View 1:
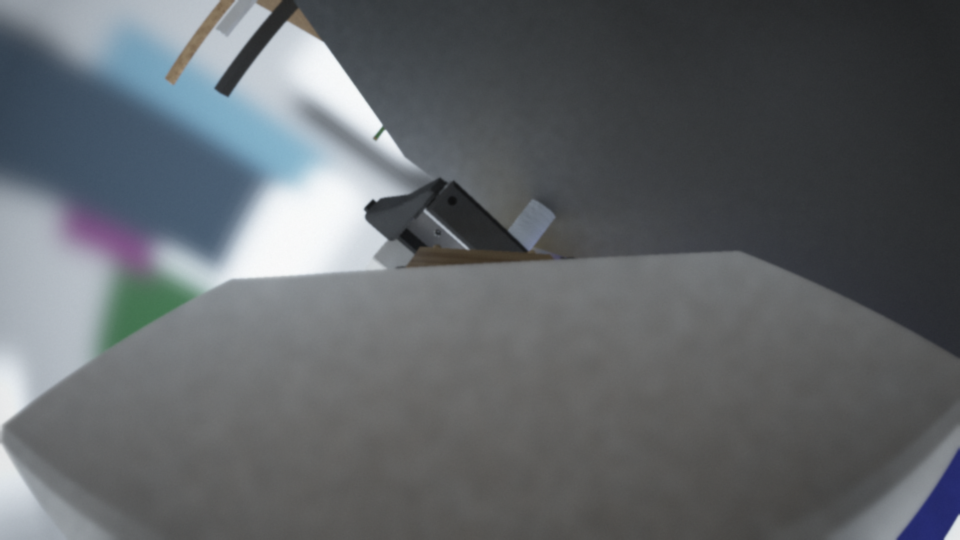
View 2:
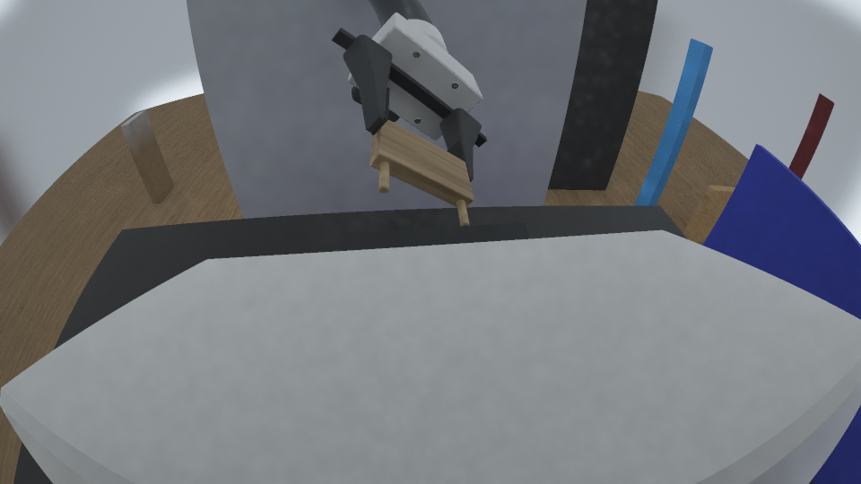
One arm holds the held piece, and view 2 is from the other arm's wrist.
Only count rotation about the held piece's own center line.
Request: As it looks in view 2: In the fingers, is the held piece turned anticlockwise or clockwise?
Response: anticlockwise

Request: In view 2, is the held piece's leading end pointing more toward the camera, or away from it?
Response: toward
